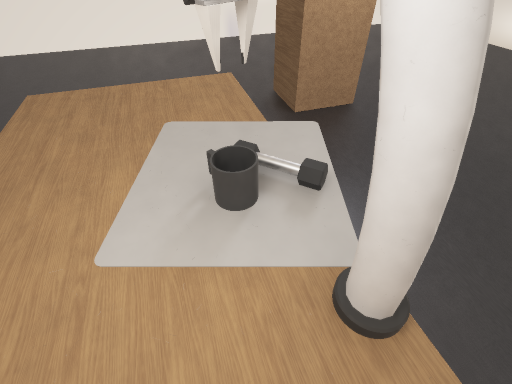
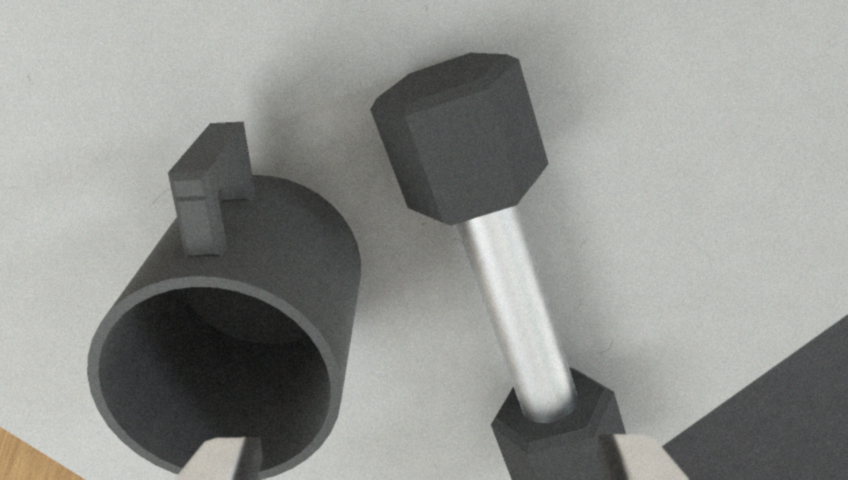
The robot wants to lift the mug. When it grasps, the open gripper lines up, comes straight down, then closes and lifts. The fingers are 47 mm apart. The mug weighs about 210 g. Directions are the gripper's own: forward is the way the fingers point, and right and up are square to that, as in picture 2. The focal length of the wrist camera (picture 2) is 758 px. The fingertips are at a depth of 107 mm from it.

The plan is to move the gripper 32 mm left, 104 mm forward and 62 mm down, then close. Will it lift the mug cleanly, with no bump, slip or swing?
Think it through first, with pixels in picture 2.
Open fingertips: (242, 373) and (399, 371)
Their height above the table: 92 mm
Way in: clear.
Between the pads: nothing. They close 9 mm short of it.
Answer: No.
